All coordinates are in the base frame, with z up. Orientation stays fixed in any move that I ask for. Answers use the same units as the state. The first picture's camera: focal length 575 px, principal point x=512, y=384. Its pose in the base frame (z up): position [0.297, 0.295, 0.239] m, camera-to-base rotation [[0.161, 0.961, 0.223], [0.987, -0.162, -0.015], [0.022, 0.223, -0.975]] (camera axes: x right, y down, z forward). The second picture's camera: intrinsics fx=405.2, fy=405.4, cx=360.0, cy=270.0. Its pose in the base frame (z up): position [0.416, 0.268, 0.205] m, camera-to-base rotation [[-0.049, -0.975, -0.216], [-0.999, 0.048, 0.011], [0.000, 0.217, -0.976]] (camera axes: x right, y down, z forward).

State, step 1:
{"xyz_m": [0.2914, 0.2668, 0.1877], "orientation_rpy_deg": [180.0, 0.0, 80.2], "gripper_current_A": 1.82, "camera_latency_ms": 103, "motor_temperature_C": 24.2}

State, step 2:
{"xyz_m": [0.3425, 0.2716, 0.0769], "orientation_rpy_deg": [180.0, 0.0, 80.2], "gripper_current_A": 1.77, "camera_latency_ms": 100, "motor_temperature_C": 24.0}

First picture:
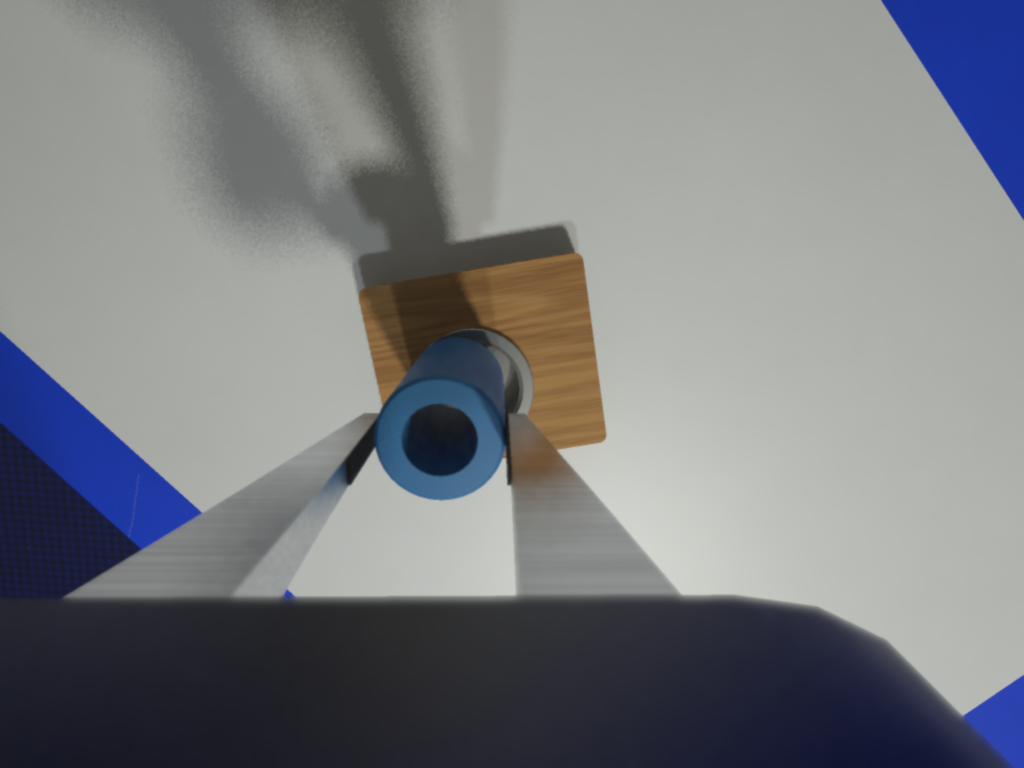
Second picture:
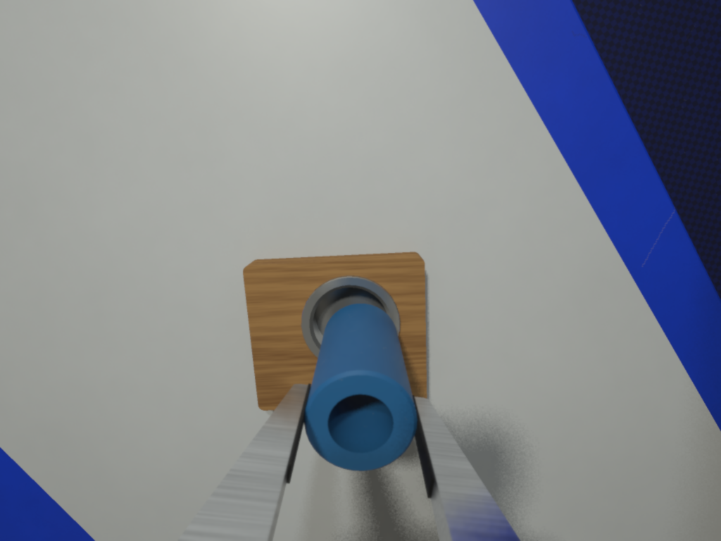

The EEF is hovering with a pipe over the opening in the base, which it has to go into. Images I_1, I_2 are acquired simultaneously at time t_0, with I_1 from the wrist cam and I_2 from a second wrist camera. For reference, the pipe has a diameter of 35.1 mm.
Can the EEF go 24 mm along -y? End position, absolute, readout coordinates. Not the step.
[0.3425, 0.2476, 0.0769]
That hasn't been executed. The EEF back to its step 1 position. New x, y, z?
[0.2914, 0.2668, 0.1877]
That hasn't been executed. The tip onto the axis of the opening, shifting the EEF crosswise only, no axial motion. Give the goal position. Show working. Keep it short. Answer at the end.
Now at [0.3425, 0.2716, 0.0769]
Move by [0.0049, 0.0046, 0.0000]
x: 0.3425 + 0.0049 = 0.3474
y: 0.2716 + 0.0046 = 0.2762
z: 0.0769 + 0.0000 = 0.0769
=> [0.3474, 0.2762, 0.0769]
